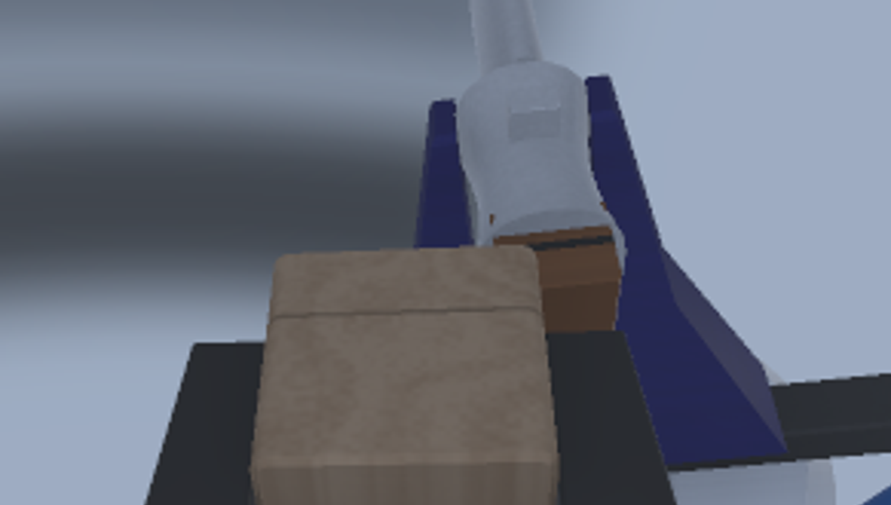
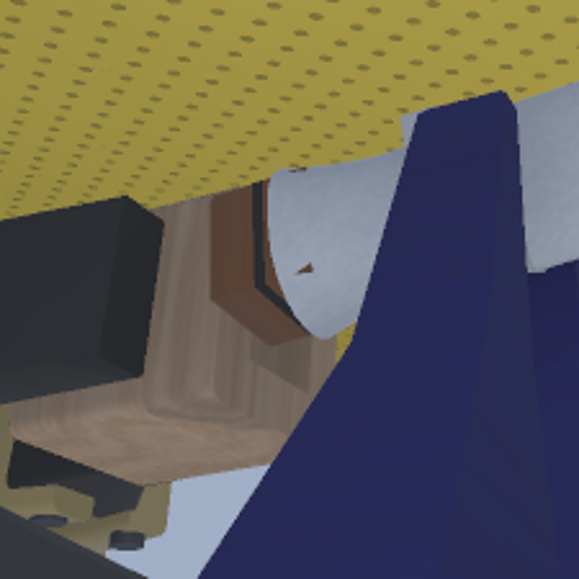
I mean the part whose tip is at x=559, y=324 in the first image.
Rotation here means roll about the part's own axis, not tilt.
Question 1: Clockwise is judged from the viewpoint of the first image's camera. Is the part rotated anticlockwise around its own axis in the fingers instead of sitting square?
No
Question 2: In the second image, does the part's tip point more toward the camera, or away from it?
Away
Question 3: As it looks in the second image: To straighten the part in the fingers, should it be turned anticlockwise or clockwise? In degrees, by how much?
Clockwise, 5°
